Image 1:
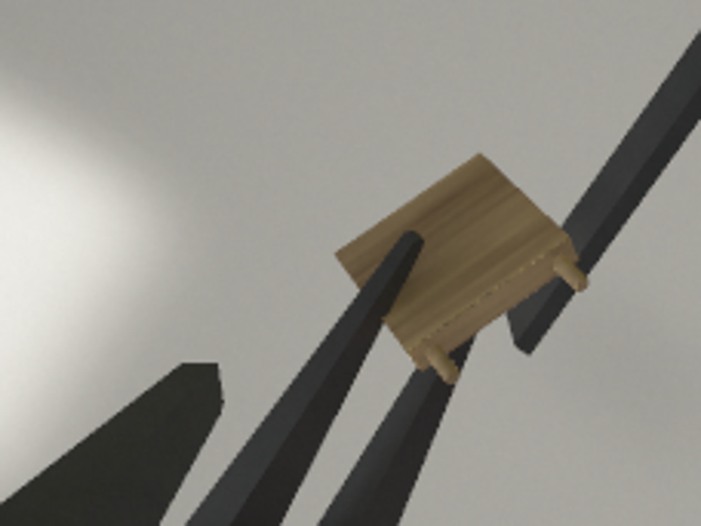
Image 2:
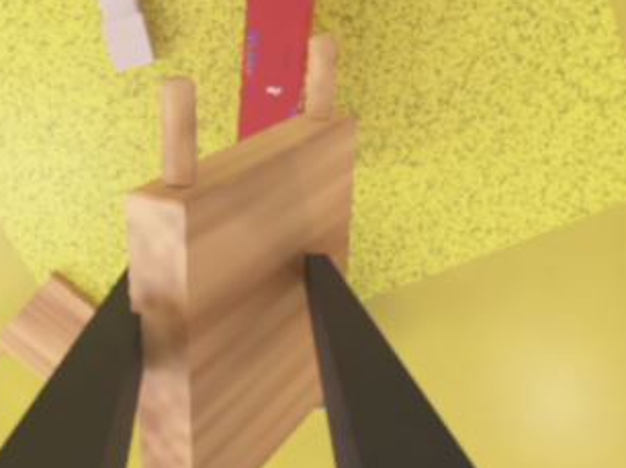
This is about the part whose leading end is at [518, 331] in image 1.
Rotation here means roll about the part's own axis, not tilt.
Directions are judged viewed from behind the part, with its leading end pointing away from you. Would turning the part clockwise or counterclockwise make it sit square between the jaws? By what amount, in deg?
Clockwise, 31.5°
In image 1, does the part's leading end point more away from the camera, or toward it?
Toward
